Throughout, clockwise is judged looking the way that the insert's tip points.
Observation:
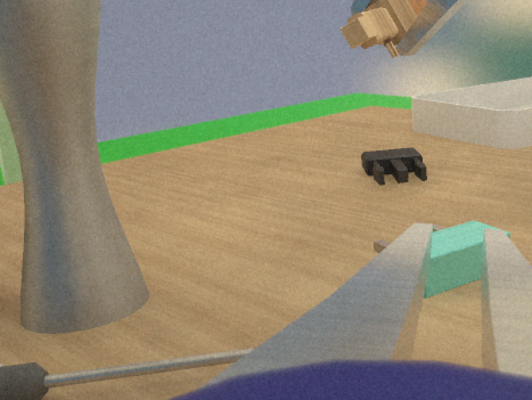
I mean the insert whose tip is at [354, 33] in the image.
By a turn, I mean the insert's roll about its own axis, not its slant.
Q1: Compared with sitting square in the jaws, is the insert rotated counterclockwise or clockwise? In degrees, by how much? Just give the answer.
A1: counterclockwise, 24°
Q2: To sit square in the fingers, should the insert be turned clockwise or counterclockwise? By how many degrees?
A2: clockwise, 24°
